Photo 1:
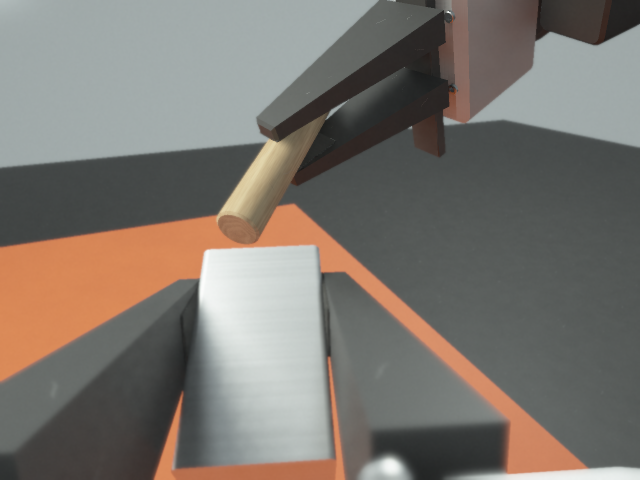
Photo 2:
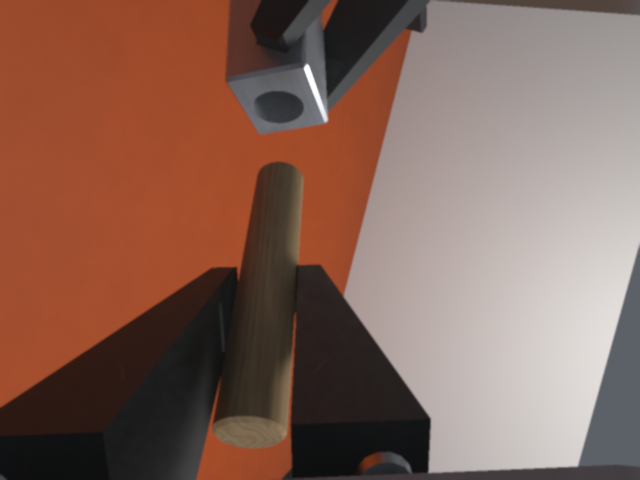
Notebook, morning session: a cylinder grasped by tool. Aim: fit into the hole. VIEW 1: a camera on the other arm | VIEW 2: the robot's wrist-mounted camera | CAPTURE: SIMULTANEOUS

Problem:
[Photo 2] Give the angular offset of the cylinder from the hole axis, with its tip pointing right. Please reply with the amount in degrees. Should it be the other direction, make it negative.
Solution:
5
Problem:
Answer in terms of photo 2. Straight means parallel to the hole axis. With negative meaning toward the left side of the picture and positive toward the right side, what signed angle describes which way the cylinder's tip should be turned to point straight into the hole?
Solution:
-5°
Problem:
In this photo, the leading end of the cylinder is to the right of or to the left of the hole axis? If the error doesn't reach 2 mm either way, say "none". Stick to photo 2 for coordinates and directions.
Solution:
none
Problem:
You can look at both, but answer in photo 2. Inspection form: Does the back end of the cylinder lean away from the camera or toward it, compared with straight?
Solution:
The back end leans 22° toward the camera.
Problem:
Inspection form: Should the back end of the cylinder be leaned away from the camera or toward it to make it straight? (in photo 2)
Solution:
The back end should be leaned 22° away from the camera.
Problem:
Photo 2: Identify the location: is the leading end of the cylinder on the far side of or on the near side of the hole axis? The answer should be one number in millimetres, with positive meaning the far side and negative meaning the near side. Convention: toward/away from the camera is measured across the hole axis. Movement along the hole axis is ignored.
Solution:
9
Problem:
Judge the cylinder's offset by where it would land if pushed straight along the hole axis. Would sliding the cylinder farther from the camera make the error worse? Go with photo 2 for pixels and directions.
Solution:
Yes
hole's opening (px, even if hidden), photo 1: (260, 277)
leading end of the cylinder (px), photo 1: (236, 230)
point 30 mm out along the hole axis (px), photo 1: (263, 209)
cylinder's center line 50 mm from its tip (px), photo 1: (290, 143)
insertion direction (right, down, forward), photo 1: [0.06, 0.71, -0.70]
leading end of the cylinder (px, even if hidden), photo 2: (280, 178)
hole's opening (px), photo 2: (278, 107)
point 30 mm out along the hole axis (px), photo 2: (278, 185)
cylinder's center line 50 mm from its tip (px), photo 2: (265, 298)
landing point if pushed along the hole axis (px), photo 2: (280, 123)
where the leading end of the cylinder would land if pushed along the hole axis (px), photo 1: (231, 283)
